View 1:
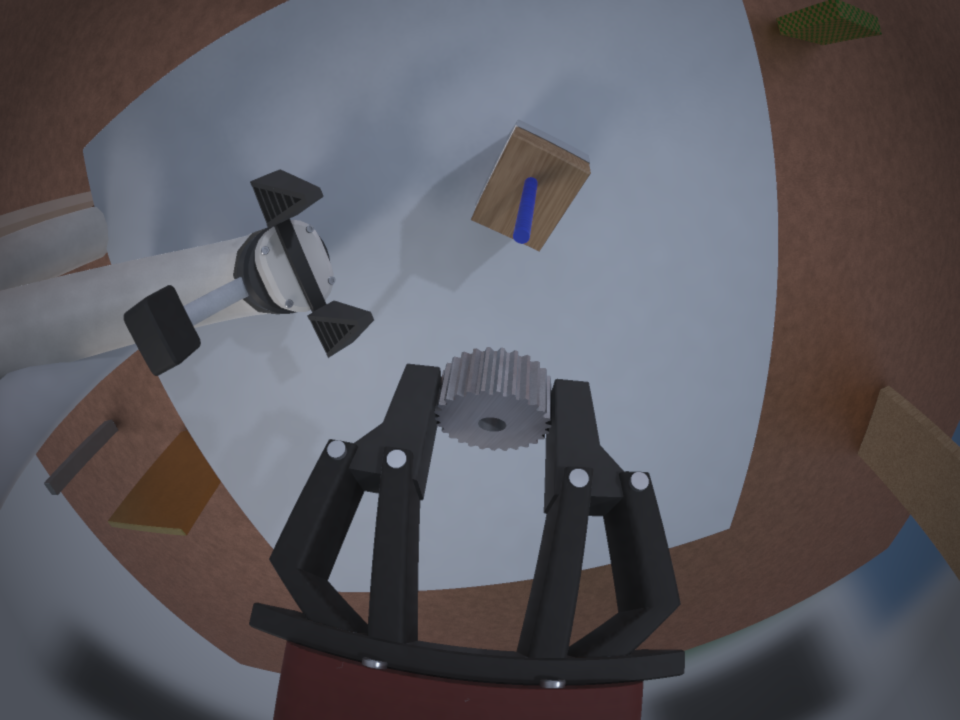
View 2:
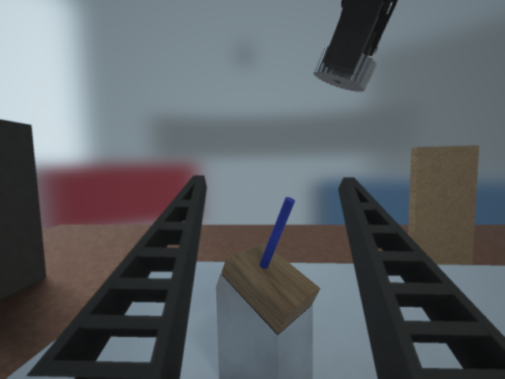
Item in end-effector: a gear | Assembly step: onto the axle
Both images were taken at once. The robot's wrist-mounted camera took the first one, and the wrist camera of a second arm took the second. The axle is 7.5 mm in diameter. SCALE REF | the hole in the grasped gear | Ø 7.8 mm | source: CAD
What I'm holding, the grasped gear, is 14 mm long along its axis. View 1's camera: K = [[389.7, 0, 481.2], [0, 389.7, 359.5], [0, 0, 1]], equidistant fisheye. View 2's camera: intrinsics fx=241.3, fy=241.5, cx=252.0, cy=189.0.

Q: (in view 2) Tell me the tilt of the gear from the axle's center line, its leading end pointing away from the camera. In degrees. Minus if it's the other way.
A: -4

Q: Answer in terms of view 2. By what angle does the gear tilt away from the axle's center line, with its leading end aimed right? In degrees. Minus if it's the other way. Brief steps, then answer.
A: Leading end at (338, 82)
10 mm back along its center line: (345, 64)
If it were straight, that would be at (345, 64)
The difference has a component of 0.5 px right
At about 1.72 px/mm, that's 0.5 / 1.72 = 0.3 mm
Its tail end leans asin(0.3 / 10) = 2° that way, so its leading end points left
Answer: -2
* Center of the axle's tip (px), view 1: (521, 236)
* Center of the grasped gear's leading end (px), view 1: (496, 383)
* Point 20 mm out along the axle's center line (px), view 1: (516, 261)
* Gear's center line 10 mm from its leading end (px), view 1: (493, 412)
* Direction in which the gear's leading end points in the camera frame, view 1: [0.11, -0.77, 0.63]
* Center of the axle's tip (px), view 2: (290, 199)
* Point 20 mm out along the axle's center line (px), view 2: (300, 174)
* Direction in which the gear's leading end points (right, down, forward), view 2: [-0.34, 0.89, 0.30]
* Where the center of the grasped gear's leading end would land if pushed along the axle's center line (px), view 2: (291, 199)
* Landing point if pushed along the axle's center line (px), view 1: (523, 238)
